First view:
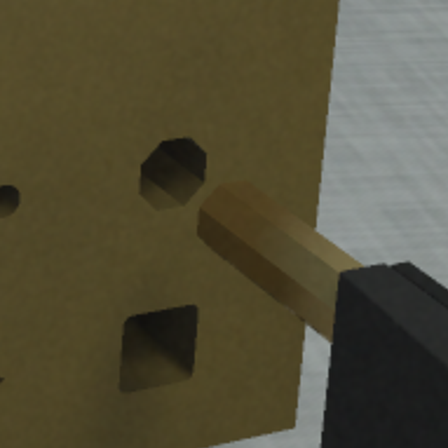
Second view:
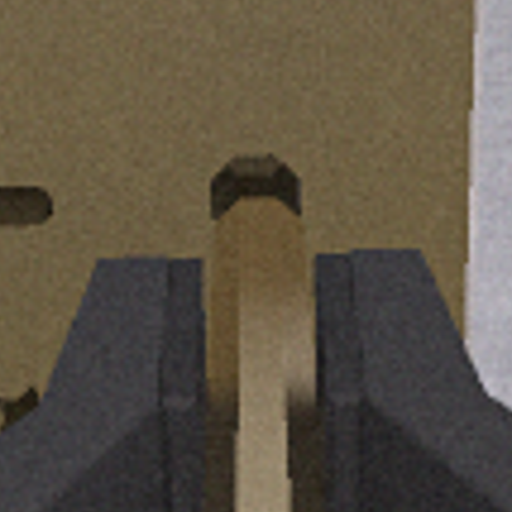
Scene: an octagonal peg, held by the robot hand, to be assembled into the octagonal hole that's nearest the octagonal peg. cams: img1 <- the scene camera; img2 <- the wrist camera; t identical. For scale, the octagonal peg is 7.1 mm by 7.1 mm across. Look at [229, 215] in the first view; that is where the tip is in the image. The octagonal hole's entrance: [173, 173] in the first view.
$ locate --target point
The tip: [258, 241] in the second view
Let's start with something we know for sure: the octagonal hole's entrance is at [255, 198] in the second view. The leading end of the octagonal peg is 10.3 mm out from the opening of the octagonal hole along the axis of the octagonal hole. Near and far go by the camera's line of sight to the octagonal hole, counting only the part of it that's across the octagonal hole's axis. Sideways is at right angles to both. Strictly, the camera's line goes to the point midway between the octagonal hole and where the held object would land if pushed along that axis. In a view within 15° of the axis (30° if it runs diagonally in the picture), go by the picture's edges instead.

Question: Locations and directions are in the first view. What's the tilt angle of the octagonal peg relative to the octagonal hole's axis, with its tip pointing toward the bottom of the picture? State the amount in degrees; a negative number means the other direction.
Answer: 0
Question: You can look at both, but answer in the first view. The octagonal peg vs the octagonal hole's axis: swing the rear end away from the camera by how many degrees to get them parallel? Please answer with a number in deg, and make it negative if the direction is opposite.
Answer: 0
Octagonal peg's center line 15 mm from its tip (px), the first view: [316, 281]
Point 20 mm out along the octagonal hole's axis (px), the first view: [282, 257]
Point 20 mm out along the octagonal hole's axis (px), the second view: [256, 285]
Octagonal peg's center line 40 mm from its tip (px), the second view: [262, 456]
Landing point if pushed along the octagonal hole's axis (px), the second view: [257, 199]
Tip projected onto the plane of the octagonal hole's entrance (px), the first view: [174, 173]
